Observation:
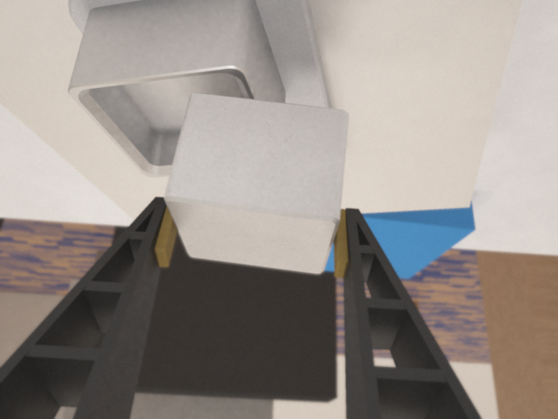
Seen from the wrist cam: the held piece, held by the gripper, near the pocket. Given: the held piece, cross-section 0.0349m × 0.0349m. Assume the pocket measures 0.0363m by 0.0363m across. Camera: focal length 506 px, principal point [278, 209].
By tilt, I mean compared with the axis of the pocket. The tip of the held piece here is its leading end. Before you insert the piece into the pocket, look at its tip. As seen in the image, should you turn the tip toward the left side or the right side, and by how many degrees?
The left side, 5 degrees
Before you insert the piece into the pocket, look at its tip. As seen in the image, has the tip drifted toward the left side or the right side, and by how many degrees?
The right side, 5 degrees
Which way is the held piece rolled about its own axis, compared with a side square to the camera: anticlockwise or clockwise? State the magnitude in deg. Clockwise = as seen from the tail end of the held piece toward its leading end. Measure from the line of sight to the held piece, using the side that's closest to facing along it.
5 degrees anticlockwise
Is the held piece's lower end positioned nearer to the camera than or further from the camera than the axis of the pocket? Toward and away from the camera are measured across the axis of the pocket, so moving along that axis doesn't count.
Nearer
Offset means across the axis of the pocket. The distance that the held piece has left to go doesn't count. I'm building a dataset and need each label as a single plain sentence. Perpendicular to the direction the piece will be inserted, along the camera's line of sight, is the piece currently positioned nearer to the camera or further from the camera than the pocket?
It is positioned nearer to the camera.
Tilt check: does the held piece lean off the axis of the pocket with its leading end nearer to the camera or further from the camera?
Nearer
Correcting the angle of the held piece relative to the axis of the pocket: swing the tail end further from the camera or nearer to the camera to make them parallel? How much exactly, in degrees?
2 degrees nearer
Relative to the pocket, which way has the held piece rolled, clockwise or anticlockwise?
Clockwise
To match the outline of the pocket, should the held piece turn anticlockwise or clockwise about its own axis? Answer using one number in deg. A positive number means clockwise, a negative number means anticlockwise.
-14
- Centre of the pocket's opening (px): [185, 132]
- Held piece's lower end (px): [269, 142]
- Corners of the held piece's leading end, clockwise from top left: [193, 91], [346, 110], [329, 182], [209, 167]
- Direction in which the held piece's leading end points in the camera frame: [0.13, -0.90, 0.41]
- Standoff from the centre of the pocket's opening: 5 mm
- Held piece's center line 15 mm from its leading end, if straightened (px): [266, 196]
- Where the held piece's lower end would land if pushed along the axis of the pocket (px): [270, 126]
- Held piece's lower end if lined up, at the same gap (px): [183, 148]
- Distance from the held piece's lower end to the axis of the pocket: 22 mm
